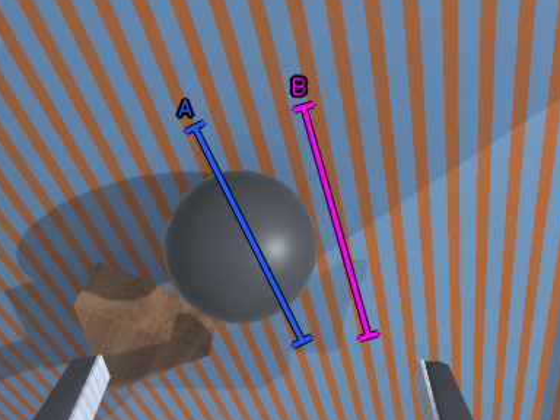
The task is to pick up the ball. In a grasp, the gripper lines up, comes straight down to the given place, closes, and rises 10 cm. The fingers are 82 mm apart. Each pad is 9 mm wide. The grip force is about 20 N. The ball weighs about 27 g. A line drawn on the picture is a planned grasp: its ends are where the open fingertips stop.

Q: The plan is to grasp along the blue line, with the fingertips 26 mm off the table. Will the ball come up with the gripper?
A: Yes
